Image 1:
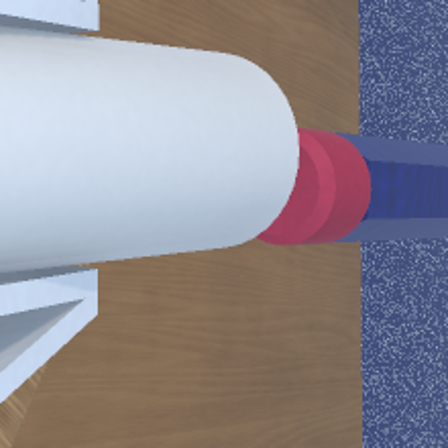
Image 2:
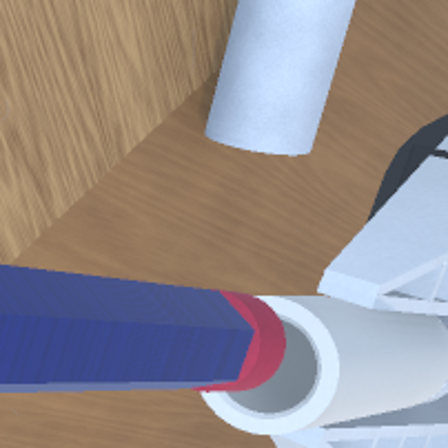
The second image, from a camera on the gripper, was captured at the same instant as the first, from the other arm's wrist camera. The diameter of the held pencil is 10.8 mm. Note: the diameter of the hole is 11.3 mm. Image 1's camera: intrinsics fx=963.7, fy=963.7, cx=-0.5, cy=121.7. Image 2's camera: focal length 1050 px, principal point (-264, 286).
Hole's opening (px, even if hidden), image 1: (211, 150)
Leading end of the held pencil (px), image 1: (273, 185)
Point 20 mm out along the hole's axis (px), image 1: (331, 150)
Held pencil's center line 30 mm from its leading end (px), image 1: (416, 190)
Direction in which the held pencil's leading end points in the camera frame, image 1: [-0.72, -0.06, -0.69]
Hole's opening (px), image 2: (262, 365)
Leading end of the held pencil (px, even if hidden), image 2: (236, 341)
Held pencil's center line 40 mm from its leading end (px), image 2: (36, 332)
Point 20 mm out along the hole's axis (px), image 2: (184, 372)
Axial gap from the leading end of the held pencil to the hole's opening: 9.6 mm
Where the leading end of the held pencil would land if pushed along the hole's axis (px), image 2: (271, 339)
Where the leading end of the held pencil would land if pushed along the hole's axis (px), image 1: (211, 187)
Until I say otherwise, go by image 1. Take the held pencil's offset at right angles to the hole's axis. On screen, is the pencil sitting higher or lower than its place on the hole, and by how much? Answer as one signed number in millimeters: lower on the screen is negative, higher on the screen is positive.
-3.2 mm
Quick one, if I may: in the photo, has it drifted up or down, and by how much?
Down, 3.2 mm
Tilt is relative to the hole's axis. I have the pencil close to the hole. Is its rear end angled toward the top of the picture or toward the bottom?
Bottom
